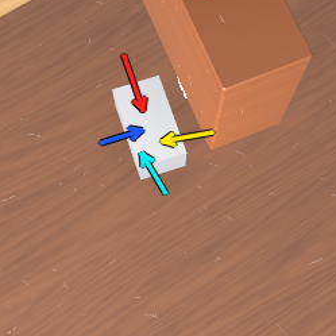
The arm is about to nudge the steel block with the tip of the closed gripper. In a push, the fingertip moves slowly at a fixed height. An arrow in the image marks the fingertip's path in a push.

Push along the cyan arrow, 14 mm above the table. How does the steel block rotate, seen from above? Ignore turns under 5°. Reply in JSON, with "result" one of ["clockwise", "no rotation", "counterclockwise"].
{"result": "clockwise"}
